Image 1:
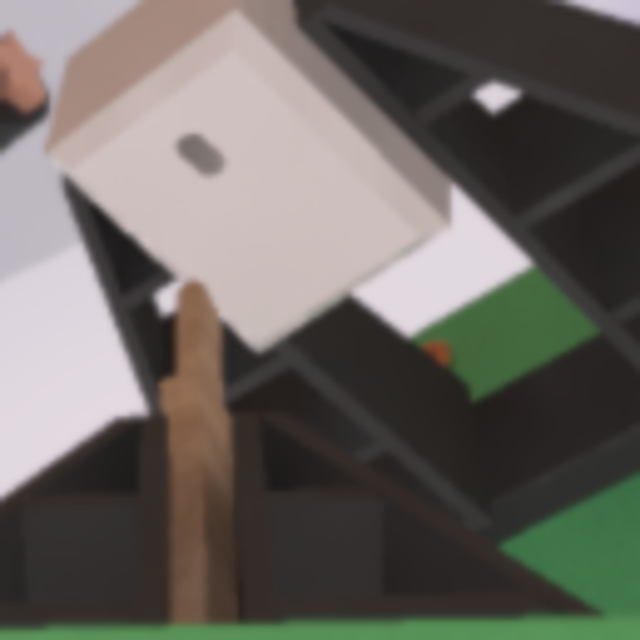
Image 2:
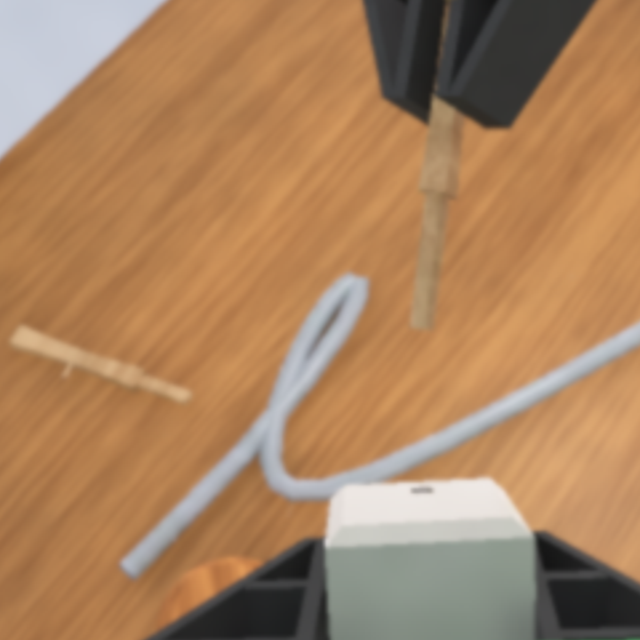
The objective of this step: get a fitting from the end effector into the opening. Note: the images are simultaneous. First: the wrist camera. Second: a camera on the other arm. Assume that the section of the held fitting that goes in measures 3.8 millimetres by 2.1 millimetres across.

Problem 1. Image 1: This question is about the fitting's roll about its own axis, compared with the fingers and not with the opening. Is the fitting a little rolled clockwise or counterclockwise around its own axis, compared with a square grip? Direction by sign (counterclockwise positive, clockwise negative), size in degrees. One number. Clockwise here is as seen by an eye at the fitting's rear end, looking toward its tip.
+25
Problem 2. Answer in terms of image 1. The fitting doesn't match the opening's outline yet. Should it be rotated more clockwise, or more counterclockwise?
It should be rotated more counterclockwise.
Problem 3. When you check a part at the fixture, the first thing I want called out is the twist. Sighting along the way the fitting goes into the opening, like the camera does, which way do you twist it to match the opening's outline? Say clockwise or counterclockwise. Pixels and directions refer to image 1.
counterclockwise
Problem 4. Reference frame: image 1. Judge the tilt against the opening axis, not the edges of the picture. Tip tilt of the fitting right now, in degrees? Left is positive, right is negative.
+4°
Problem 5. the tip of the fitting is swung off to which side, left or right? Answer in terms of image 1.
left
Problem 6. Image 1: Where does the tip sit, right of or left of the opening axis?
Right
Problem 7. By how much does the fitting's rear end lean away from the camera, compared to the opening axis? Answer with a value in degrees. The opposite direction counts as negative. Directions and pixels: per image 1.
-9
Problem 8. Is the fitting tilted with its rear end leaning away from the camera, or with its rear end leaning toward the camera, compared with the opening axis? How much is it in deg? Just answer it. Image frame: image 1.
9° toward
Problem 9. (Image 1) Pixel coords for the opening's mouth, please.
(200, 155)
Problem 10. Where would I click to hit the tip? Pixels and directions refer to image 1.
(197, 302)
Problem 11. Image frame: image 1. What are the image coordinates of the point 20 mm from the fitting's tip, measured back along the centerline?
(201, 460)
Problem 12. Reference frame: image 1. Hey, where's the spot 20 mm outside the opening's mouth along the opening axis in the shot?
(176, 316)
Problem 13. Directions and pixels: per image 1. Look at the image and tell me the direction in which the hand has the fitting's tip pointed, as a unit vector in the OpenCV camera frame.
[0.01, -0.52, 0.85]
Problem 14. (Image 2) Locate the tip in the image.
(421, 329)
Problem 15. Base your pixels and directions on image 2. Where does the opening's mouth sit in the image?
(422, 490)
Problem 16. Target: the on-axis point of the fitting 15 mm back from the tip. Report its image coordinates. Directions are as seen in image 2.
(439, 185)
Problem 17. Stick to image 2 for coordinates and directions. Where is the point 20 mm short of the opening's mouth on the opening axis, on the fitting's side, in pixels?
(414, 306)
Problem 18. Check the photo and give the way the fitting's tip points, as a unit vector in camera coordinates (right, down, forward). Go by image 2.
[-0.12, 0.98, 0.15]
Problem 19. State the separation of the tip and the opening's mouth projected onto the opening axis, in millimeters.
17.6
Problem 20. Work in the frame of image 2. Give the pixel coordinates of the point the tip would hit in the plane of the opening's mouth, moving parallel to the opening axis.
(428, 492)
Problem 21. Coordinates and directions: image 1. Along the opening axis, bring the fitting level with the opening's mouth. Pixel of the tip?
(217, 161)
